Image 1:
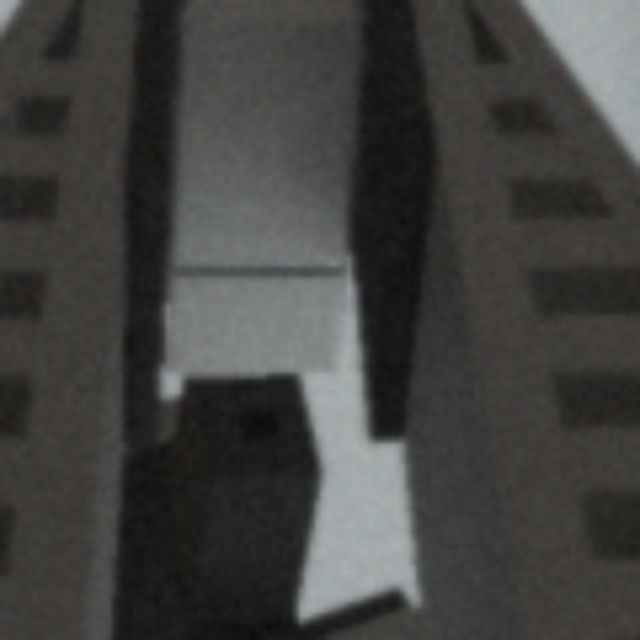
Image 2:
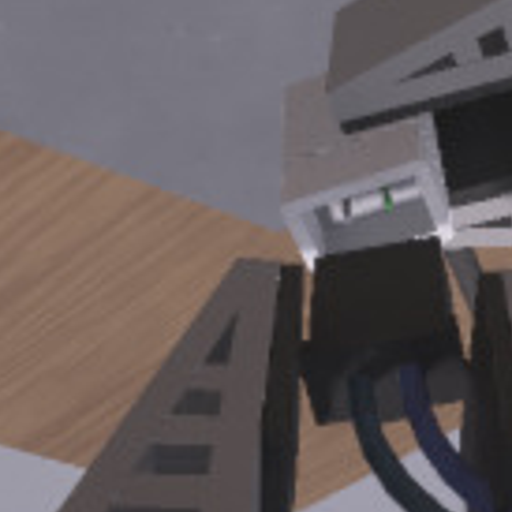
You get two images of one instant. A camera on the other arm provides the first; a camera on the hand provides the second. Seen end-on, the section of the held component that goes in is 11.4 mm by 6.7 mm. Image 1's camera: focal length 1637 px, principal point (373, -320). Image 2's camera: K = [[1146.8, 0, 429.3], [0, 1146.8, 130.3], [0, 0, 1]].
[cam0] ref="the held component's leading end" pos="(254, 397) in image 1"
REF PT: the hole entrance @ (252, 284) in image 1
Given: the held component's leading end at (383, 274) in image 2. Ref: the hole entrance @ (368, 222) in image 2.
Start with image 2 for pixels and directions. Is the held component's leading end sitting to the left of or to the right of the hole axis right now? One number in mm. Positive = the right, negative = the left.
1.0
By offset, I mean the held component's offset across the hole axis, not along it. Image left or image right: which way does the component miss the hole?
Image right
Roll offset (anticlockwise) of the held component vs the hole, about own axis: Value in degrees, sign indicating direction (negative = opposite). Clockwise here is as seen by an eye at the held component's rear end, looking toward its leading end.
-8
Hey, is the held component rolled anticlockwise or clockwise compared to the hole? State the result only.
clockwise
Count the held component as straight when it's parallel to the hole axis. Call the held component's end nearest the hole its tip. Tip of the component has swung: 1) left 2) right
2
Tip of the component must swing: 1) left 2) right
1
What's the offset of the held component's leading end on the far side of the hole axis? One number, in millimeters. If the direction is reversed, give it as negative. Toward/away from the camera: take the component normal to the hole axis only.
0.2
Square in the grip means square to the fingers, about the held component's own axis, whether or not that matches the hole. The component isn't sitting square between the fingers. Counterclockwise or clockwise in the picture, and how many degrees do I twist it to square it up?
Clockwise, 15°
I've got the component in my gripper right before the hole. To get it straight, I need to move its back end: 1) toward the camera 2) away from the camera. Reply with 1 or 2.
2
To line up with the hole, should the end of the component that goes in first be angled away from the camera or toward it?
toward
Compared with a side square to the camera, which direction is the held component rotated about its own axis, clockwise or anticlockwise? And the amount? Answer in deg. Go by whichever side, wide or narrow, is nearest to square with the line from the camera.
11 degrees anticlockwise
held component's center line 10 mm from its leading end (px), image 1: (234, 516)
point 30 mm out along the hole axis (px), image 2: (389, 458)
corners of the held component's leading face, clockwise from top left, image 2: (314, 255), (439, 232), (452, 293), (330, 314)
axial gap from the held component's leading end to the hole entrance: 8.0 mm
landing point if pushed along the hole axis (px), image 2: (378, 223)
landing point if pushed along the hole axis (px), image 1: (259, 294)
